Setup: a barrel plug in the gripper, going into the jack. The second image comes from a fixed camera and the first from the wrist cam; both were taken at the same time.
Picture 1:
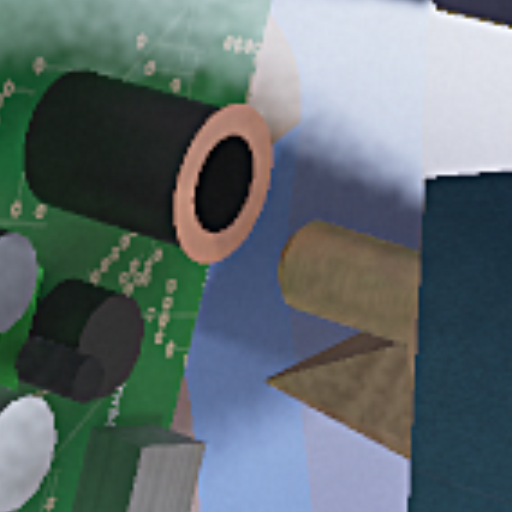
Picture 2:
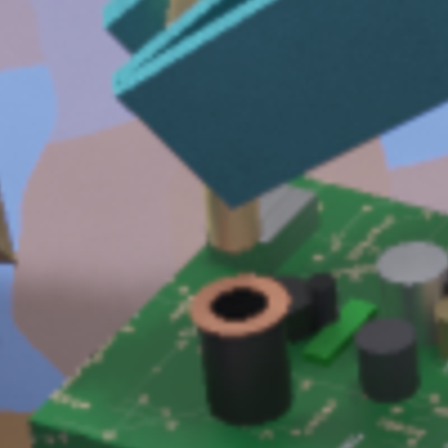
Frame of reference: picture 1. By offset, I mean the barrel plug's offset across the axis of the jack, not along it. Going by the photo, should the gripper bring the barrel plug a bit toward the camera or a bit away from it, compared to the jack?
A bit toward the camera, 2.3 mm.
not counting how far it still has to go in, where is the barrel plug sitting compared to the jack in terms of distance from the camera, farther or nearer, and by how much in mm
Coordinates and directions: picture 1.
farther, 2.3 mm
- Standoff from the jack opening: 5.1 mm
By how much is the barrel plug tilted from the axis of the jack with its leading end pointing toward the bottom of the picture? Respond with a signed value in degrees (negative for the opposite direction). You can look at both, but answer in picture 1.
-1
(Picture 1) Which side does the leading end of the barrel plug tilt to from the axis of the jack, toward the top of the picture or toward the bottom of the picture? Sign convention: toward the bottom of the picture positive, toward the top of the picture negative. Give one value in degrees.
-1
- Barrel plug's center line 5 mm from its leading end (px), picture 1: (365, 283)
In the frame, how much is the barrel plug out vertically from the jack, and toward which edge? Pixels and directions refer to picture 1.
3.2 mm, toward the bottom edge
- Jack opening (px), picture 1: (223, 184)
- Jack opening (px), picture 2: (239, 305)
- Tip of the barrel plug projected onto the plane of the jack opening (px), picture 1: (228, 239)
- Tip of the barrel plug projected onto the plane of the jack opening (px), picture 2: (240, 282)
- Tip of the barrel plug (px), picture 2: (235, 241)
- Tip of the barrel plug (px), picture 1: (296, 260)
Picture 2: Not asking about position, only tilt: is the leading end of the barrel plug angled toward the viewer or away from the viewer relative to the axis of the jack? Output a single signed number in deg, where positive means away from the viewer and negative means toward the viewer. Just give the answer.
0
